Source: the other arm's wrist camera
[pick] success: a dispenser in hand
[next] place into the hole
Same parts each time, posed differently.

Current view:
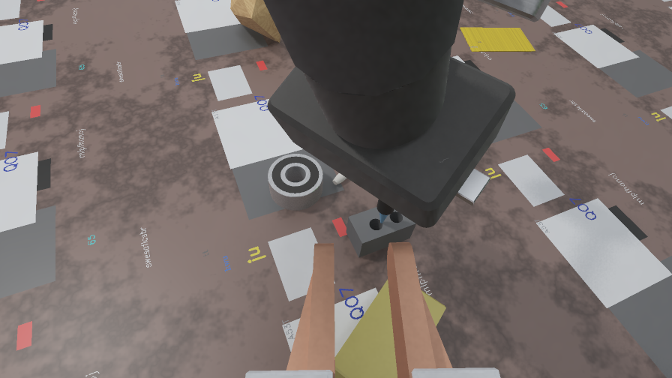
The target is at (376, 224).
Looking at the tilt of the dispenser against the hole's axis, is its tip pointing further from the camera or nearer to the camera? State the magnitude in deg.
further, 2°

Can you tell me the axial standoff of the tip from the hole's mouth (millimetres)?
0.5 mm

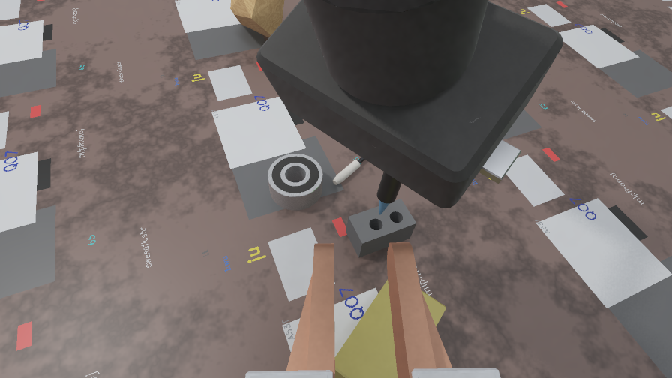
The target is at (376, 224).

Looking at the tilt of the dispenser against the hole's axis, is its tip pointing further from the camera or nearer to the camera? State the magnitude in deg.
nearer, 1°

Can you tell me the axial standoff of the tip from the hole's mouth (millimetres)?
28.4 mm

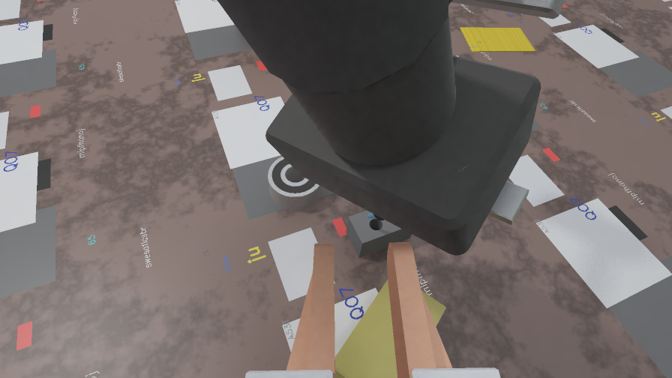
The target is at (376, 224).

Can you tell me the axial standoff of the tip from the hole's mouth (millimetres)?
14.8 mm
